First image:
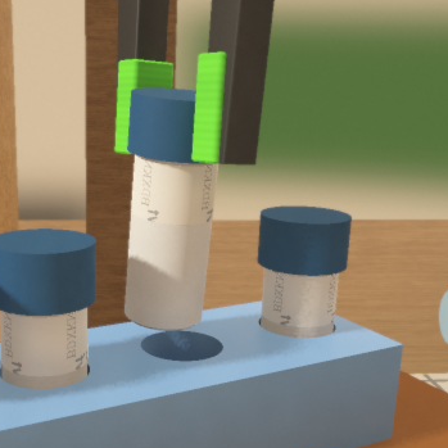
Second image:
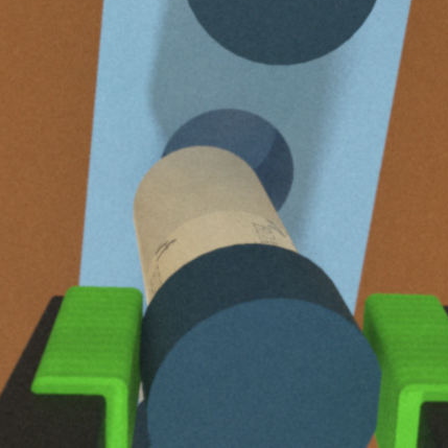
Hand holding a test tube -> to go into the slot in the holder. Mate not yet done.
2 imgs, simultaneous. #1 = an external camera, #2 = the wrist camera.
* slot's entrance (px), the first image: (181, 345)
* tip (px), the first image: (162, 316)
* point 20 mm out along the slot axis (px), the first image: (184, 275)
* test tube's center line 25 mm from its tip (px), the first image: (170, 230)
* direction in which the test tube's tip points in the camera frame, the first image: [-0.07, 0.94, 0.34]
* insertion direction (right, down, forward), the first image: [-0.02, 0.96, 0.28]
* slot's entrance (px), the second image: (226, 173)
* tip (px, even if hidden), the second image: (198, 207)
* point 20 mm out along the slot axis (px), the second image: (235, 218)
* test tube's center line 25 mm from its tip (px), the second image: (220, 270)
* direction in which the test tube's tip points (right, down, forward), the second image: [-0.18, -0.31, 0.93]
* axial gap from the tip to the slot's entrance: 7 mm
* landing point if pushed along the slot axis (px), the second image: (197, 190)
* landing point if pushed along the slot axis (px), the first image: (162, 341)
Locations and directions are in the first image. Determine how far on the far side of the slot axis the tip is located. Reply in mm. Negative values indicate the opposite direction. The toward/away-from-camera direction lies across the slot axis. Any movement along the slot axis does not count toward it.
2
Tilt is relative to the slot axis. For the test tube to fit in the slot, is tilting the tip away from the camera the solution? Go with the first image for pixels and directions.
No
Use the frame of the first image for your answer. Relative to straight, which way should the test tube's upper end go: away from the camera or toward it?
Its upper end should go away from the camera.
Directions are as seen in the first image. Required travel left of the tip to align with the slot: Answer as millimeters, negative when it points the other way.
-5
